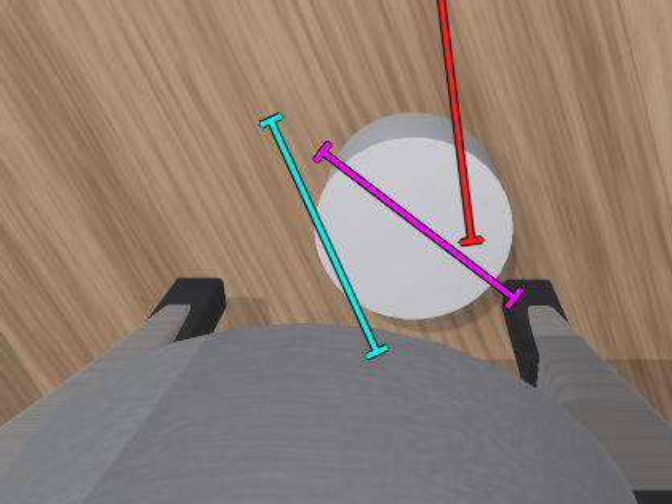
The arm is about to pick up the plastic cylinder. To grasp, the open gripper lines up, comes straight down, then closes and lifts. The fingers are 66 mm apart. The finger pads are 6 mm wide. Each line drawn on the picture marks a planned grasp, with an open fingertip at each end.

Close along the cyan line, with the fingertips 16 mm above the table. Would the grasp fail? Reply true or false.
true
